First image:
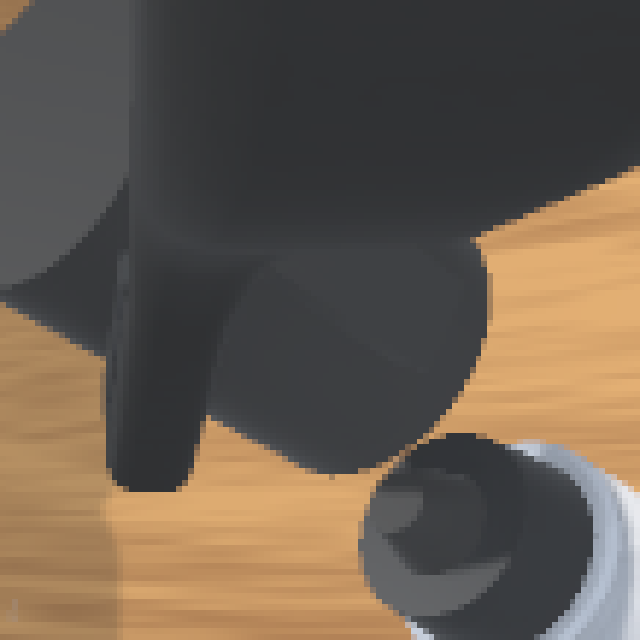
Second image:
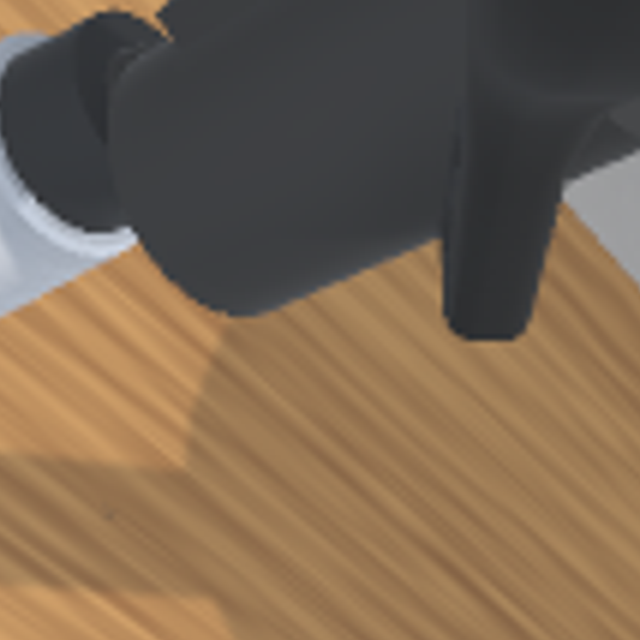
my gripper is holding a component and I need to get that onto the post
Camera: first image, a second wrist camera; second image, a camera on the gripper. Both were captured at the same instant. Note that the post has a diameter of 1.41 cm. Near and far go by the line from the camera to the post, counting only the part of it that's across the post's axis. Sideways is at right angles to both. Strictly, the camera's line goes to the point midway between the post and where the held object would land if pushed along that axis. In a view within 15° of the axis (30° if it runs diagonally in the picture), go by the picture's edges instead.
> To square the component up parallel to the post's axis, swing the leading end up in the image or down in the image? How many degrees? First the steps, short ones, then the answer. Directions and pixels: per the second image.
Leading end at (208, 185)
20 mm back along its center line: (452, 59)
If it were straight, that would be at (451, 52)
The difference has a component of 6.8 px down in the image
At about 18.04 px/mm, that's 6.8 / 18.04 = 0.4 mm
Its back end leans asin(0.4 / 20) = 1° that way, so its leading end points up in the image
So: 1° down
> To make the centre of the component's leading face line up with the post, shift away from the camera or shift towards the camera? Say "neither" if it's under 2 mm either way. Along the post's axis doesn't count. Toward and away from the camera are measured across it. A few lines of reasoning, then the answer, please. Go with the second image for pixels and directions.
The second image: leading end at (208, 185), post at (194, 66)
The first image: leading end at (372, 345), post at (395, 501)
Let g be the gap along the axis, d the offset away from the second image's camera, and s the offset downward in the second image
s ≈ 7.0 mm
In the second image it looks -3.0 mm out along the axis: 0.8 g + 0.6 d - 0.02 s = -3.0
In the first image it looks -8.0 mm across the axis (down is positive): 1.0 d - 0.05 s = -8.0
Solving: g = 2.2 mm, d = -7.6 mm
So: away
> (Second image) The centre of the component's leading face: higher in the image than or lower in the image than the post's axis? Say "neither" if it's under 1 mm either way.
lower
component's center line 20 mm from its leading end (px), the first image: (170, 213)
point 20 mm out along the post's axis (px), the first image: (196, 393)
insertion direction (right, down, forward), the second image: [-0.73, 0.22, 0.65]
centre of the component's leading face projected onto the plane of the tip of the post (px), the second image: (186, 197)
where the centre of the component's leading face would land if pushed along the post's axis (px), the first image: (390, 356)
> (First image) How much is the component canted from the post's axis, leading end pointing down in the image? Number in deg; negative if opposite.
+1
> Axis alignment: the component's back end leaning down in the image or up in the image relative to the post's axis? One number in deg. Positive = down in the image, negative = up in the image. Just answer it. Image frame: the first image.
-1
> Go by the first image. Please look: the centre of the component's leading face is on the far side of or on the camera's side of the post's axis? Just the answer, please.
far side
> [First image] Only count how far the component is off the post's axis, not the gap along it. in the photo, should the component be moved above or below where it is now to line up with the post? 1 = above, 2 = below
2
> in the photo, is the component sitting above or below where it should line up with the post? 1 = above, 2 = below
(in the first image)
1
